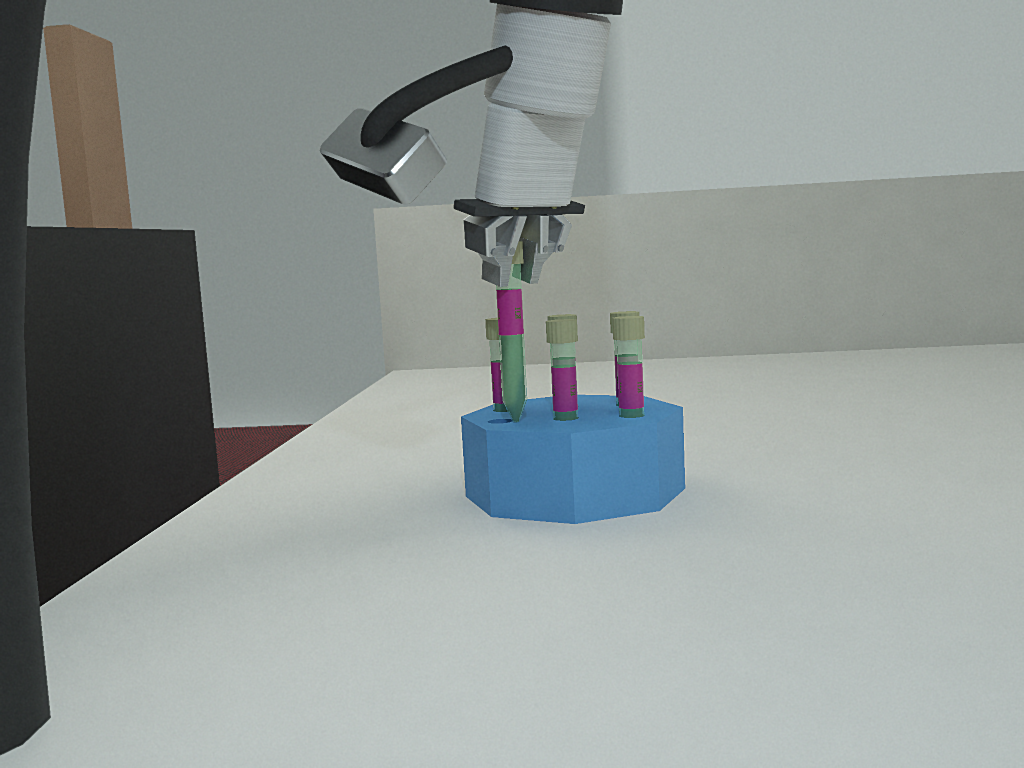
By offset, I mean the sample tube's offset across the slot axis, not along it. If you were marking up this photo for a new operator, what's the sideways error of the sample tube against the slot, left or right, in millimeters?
Right, 10.2 mm
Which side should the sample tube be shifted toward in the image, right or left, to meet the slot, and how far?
Left, 10.2 mm
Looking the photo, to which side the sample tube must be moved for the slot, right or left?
Left
